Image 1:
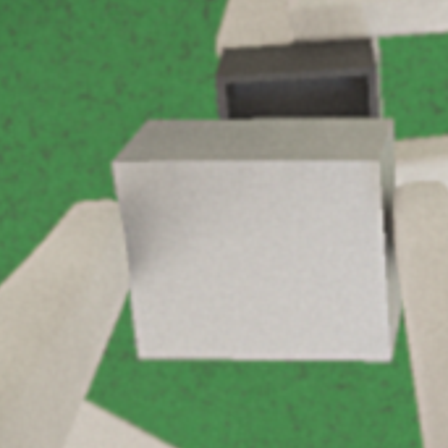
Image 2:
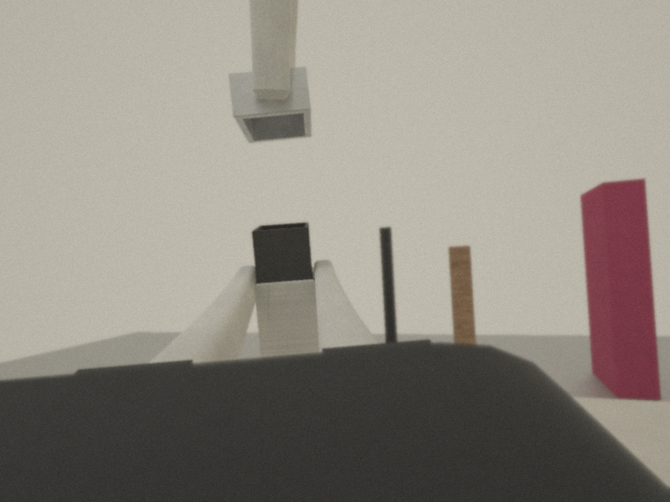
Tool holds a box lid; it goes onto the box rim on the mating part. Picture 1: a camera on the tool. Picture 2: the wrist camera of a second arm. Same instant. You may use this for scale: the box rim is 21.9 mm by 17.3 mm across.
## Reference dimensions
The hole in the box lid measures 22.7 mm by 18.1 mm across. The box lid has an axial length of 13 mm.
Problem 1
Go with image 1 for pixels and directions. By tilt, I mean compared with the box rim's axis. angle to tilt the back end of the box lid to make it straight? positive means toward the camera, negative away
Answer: +3°
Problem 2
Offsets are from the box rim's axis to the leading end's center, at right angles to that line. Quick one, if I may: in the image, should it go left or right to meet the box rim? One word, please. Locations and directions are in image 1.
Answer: right
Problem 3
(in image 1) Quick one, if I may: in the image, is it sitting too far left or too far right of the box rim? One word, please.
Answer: left
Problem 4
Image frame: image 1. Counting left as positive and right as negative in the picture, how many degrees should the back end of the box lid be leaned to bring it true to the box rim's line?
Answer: -9°
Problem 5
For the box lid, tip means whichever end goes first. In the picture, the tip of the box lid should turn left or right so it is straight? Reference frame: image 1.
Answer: left
